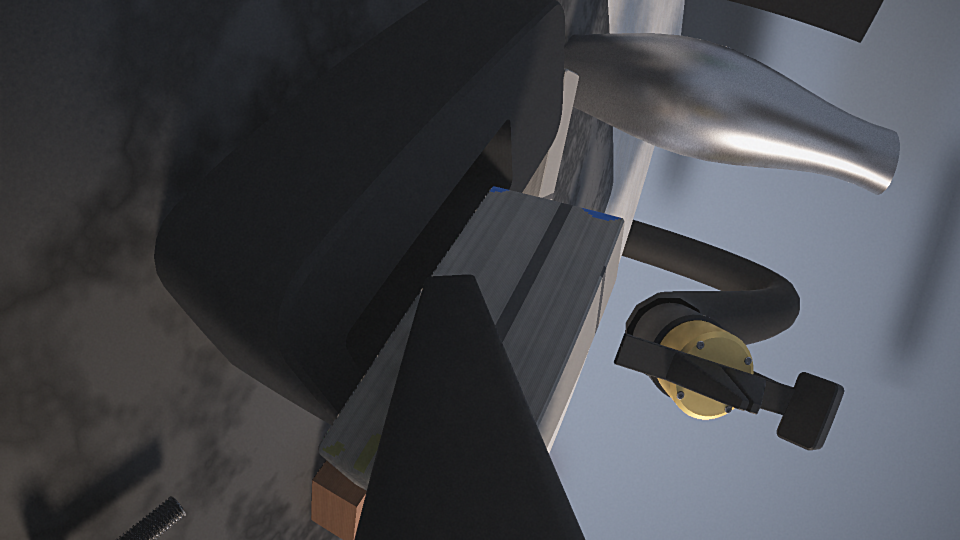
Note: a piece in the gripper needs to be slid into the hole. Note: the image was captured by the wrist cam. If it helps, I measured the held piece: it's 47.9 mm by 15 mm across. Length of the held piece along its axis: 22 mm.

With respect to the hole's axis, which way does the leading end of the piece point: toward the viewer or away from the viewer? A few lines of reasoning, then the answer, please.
Leading end at [427, 326]
20 mm back along its center line: [558, 373]
If it were straight, that would be at [558, 377]
The difference has a component of 0.9 px toward the viewer
At about 1.09 px/mm, that's 0.9 / 1.09 = 0.8 mm
Its tail end leans asin(0.8 / 20) = 2° that way, so its leading end points away from the viewer
=> away

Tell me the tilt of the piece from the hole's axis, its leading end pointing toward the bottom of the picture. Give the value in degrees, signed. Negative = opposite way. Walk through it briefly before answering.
Leading end at [427, 326]
20 mm back along its center line: [558, 373]
If it were straight, that would be at [558, 377]
The difference has a component of 3.9 px toward the top of the picture
At about 7.54 px/mm, that's 3.9 / 7.54 = 0.5 mm
Its tail end leans asin(0.5 / 20) = 1° that way, so its leading end points toward the bottom of the picture
=> 1

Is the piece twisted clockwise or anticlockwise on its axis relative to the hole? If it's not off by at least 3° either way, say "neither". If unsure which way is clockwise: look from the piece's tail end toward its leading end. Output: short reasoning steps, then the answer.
Across its leading end, its midline runs from [336, 469] to [497, 216]
Matched to the hole, that would run from [337, 469] to [497, 216]
So it's rolled about 0°
=> neither

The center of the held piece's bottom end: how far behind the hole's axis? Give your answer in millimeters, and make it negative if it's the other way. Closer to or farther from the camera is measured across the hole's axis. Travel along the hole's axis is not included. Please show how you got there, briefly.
Leading end at [427, 326], hole at [448, 242]
Gap along the axis ≈ 3.3 mm
Pushed straight in, it lands at [407, 318]
Its miss has a component of 12.1 px toward the viewer
Scale that way ≈ 2.74 px/mm
Offset = 12.1 / 2.74 = 4.4 mm
=> -4.4

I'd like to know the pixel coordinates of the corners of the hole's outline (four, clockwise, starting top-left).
[510, 115], [512, 184], [375, 397], [342, 340]

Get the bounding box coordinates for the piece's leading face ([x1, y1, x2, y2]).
[313, 182, 500, 485]

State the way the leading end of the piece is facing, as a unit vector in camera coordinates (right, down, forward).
[-0.89, -0.27, 0.36]

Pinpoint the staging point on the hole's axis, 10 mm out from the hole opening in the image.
[507, 262]

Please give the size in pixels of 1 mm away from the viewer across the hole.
2.6

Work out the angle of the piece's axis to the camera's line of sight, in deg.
65°
